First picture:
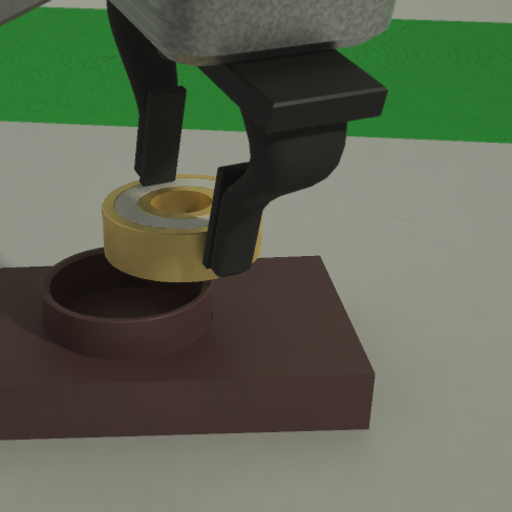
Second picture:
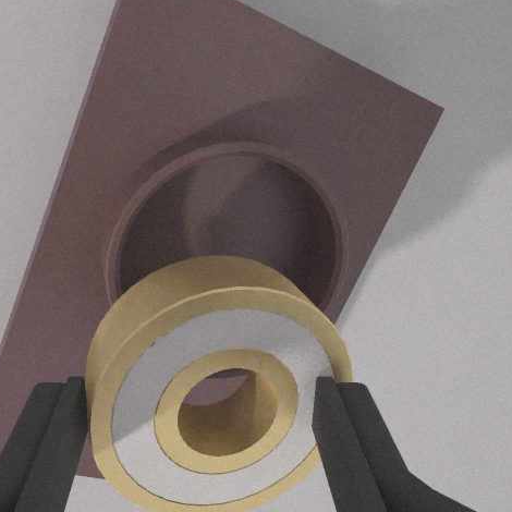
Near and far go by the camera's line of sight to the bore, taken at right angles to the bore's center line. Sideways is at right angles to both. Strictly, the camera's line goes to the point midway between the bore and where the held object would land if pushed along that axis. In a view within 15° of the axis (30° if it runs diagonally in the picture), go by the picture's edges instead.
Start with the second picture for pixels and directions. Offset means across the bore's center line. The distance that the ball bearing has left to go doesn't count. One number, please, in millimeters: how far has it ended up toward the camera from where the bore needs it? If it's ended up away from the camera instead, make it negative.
-7.9 mm
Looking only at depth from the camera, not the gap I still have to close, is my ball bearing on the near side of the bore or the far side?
It's on the far side.
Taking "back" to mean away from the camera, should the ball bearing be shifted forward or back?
forward
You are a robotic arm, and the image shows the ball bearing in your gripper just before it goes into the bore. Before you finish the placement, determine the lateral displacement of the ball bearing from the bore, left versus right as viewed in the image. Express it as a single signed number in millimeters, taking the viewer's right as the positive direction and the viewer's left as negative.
-12.6 mm
